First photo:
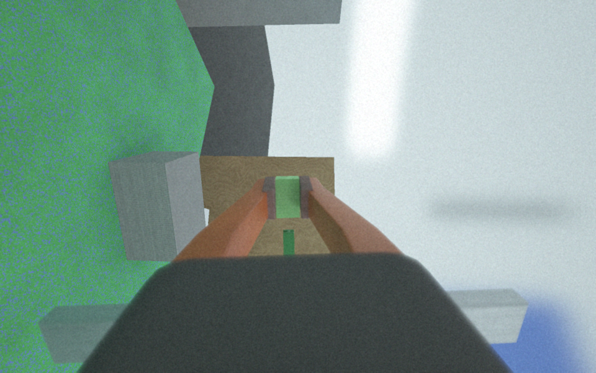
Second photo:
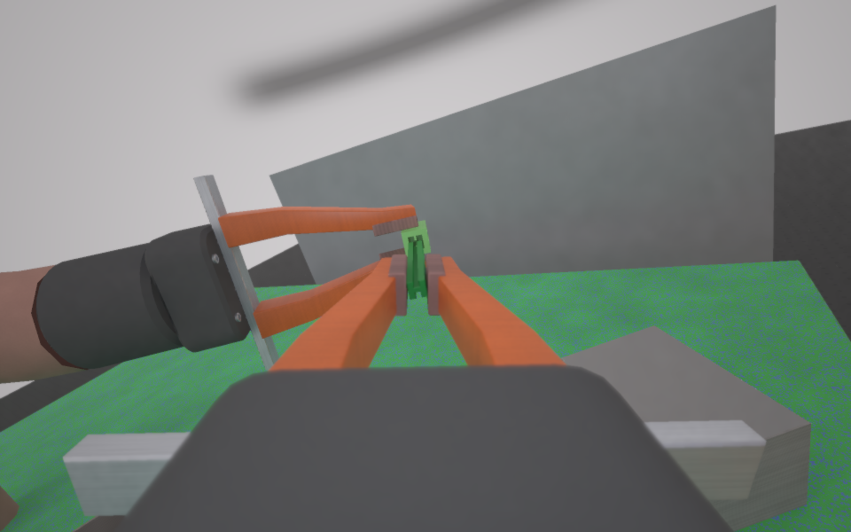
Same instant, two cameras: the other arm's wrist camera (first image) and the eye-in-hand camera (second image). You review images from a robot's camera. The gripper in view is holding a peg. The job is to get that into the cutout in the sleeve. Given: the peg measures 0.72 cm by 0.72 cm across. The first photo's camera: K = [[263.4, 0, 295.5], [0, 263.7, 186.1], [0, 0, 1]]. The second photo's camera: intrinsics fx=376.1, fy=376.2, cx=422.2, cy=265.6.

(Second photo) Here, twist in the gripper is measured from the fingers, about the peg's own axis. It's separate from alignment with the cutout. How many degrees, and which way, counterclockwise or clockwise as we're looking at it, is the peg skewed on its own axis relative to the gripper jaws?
10.6 degrees counterclockwise
